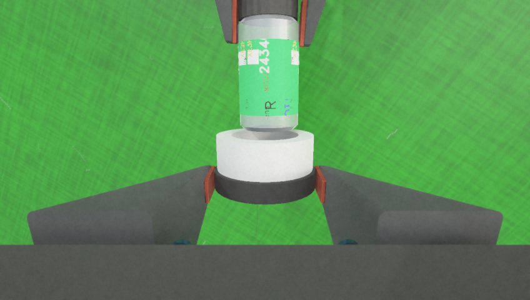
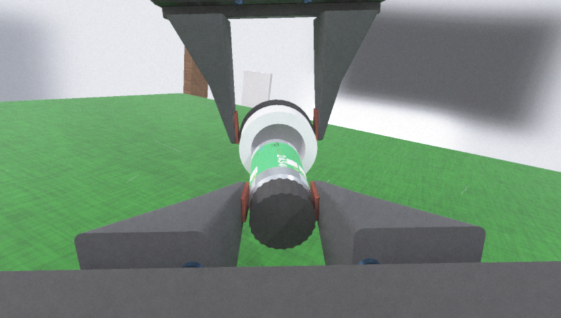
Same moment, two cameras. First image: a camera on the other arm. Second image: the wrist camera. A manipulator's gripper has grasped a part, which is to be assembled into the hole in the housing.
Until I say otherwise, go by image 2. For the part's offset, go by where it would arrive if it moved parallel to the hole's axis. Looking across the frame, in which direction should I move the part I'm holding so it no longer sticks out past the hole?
To the right.
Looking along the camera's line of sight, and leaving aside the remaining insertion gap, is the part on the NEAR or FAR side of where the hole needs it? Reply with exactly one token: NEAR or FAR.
FAR
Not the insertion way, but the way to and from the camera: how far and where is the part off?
5 mm too far from the camera
